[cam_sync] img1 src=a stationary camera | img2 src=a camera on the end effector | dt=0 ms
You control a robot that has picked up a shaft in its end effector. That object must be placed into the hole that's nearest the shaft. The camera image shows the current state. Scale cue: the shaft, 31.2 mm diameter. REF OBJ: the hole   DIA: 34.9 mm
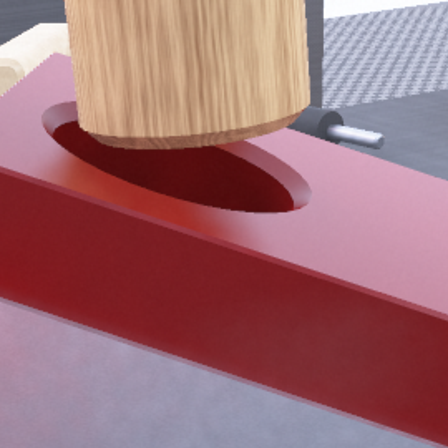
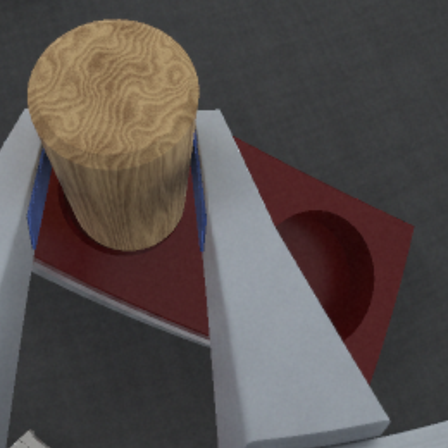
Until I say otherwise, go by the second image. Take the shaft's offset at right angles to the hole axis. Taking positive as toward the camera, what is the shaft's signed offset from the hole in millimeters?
+1.2 mm
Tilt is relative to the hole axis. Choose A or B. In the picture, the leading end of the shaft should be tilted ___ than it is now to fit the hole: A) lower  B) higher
B
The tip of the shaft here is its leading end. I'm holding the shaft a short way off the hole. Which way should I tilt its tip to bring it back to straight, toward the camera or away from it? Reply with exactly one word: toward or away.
toward
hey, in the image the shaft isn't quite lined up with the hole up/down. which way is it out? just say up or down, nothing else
down
